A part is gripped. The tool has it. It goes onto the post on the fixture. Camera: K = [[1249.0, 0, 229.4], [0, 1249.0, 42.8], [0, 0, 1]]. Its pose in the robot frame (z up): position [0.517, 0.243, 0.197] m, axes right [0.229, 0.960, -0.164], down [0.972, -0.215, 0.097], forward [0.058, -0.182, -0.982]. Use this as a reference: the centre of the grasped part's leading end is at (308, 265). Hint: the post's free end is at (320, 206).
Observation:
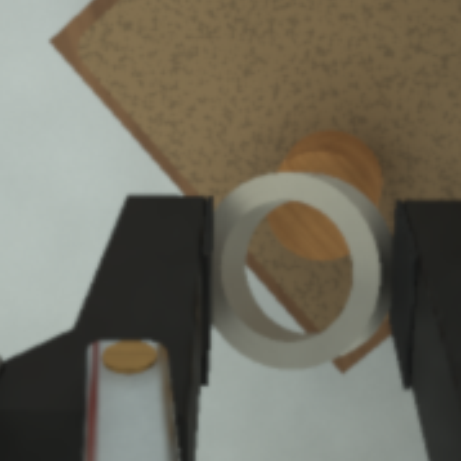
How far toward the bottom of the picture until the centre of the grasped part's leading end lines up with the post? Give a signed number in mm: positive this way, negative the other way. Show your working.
Leading end at (308, 265), post at (320, 206)
Gap along the axis ≈ 14.7 mm
Pushed straight on, it lands at (319, 235)
Its miss has a component of 29.2 px toward the bottom of the picture
Scale that way ≈ 7.43 px/mm
Offset = 29.2 / 7.43 = 3.9 mm
Final answer: -3.9

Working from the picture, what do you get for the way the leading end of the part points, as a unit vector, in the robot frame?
[0.23, 0.18, -0.96]

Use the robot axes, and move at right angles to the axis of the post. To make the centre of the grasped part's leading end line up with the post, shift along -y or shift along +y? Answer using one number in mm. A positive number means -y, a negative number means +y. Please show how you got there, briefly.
Move right ≈ 0.1 mm, along [0.23, 0.97, 0.00]
Move toward the bottom of the picture ≈ -3.9 mm, along [0.97, -0.23, 0.00]
y: 0.1 × 0.97 + -3.9 × -0.23 = 1.0 mm
Final answer: -1.0

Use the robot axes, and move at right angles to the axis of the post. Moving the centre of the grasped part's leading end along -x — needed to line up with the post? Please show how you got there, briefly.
Move right ≈ 0.1 mm, along [0.23, 0.97, 0.00]
Move toward the bottom of the picture ≈ -3.9 mm, along [0.97, -0.23, 0.00]
x: 0.1 × 0.23 + -3.9 × 0.97 = -3.8 mm
Final answer: yes

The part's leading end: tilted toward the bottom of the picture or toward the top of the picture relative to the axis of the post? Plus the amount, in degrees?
down, 11°

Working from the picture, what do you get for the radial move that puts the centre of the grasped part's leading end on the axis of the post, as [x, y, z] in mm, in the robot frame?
[-3.8, 1.0, 0.0]
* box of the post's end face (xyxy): [265, 151, 376, 260]
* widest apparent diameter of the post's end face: 112 px
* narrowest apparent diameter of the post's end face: 107 px
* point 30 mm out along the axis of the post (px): (294, 268)
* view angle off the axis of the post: 14°
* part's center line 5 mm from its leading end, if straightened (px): (303, 277)
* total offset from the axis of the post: 3.9 mm
